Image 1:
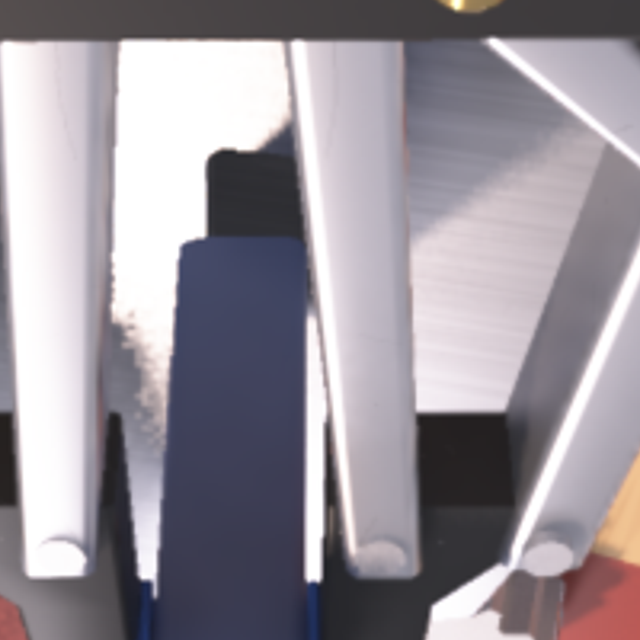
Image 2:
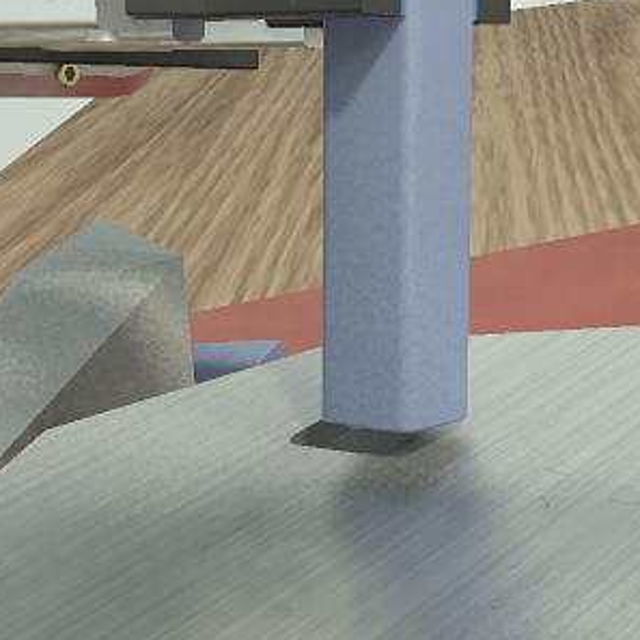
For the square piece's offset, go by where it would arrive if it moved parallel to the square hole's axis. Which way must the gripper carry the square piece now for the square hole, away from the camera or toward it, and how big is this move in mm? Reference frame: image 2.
Away from the camera, 8.1 mm.
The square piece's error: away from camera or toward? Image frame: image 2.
Toward the camera.
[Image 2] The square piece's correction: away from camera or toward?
Away from the camera.
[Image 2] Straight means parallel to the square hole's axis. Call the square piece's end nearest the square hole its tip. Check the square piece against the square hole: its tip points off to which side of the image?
Left
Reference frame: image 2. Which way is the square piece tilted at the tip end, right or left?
Left
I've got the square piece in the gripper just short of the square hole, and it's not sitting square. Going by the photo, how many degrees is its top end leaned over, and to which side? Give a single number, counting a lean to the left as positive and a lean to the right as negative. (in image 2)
-9°
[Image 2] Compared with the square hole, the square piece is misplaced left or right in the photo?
Right
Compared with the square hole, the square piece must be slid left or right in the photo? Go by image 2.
Left
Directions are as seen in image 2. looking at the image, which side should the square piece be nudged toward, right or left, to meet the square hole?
left
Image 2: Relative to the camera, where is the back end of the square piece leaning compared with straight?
Away from the camera
